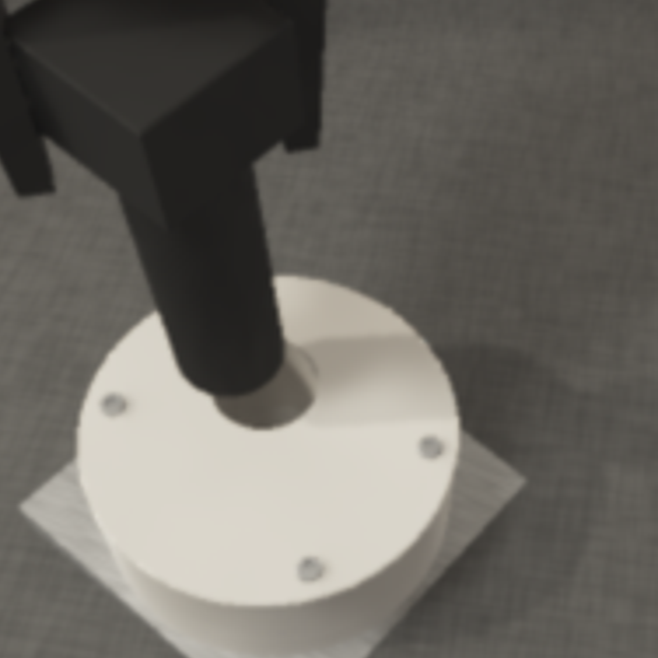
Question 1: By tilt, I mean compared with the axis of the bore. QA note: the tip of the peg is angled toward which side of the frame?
Right
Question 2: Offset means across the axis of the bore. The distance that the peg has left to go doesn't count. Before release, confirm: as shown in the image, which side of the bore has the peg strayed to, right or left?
Left
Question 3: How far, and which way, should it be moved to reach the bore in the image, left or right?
7.4 mm right
